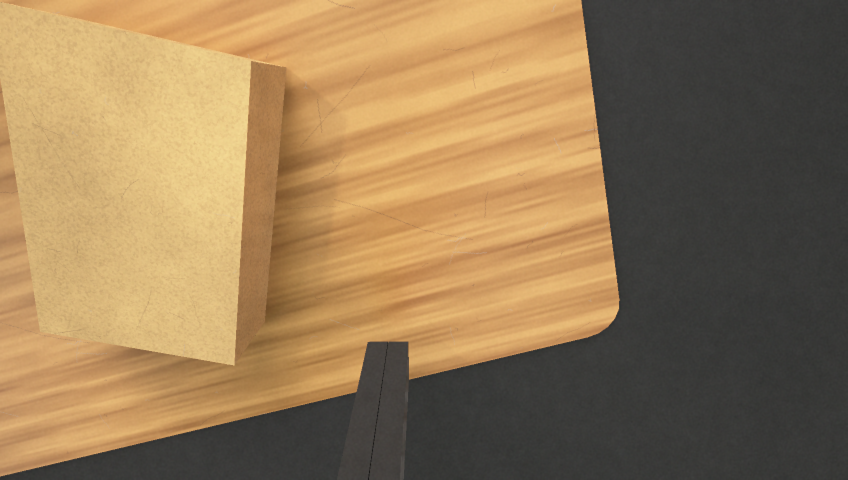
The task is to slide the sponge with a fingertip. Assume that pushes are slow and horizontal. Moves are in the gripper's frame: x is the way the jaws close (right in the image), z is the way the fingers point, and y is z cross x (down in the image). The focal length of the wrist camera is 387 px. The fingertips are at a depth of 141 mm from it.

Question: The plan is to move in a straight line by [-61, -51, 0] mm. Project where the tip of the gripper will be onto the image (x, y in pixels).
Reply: [191, 227]

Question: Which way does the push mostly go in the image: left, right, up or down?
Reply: left

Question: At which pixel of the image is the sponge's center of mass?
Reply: [161, 201]

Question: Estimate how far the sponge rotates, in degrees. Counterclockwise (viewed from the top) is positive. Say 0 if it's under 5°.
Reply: 0
